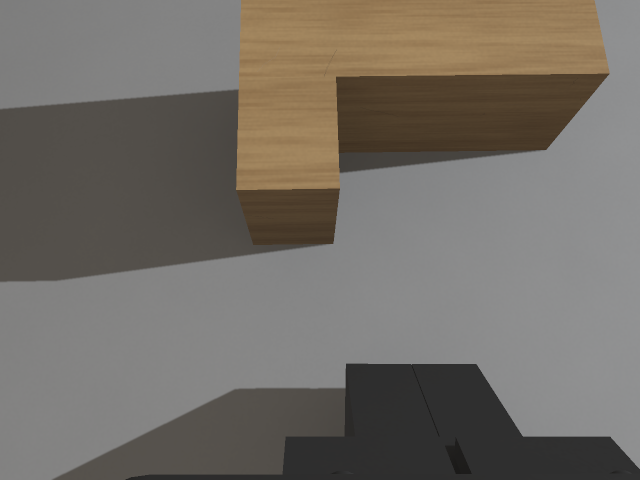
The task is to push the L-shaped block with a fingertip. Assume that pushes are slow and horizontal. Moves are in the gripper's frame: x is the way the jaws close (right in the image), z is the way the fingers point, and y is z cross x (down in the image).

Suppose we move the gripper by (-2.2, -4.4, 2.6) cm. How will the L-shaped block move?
It slides, and turns clockwise by about 25° (seen from above).

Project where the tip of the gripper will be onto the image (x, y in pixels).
(306, 188)

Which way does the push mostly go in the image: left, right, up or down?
up

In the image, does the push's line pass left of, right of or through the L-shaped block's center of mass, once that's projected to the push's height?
Left of it

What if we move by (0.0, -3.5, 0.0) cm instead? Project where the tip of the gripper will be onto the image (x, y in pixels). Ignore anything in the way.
(414, 248)
